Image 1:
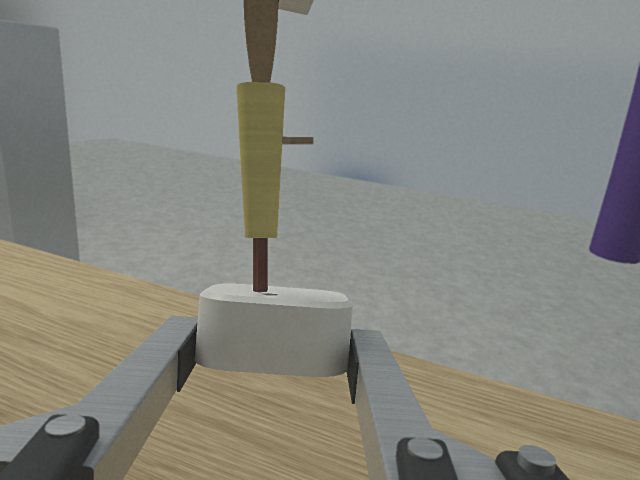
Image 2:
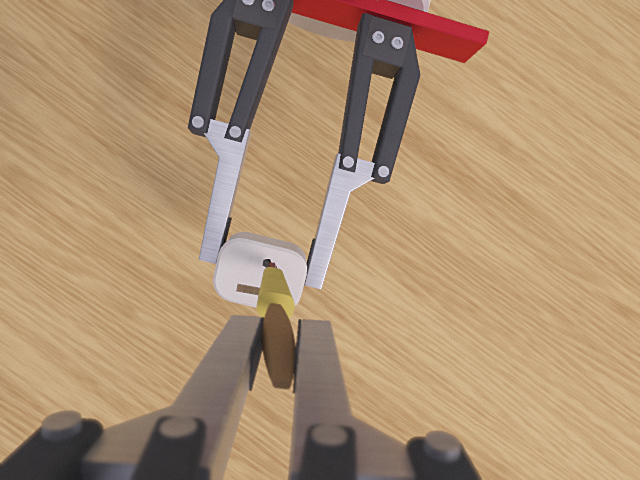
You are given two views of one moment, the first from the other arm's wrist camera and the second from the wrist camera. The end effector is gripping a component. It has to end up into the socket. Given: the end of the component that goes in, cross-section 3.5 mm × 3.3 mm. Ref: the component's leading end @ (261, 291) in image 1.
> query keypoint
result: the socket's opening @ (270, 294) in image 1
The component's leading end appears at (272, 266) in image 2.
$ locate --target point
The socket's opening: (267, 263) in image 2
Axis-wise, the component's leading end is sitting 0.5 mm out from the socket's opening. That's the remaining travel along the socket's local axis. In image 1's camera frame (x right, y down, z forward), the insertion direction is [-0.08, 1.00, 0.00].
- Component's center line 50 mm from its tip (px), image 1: (261, 73)
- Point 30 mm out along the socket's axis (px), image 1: (280, 163)
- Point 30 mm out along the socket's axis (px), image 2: (261, 284)
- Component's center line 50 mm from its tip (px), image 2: (275, 310)
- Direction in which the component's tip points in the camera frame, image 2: [-0.12, -0.20, 0.97]
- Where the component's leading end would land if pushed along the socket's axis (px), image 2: (272, 265)
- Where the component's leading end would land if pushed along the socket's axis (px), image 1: (260, 293)

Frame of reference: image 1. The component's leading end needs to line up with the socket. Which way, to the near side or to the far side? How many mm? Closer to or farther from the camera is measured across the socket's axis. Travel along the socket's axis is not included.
Near side, 0.6 mm

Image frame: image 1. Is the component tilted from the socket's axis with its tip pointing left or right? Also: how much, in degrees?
Right, 4 degrees

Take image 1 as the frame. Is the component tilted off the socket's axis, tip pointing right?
Yes

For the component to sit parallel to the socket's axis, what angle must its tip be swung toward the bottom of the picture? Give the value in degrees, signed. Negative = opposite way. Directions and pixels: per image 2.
1
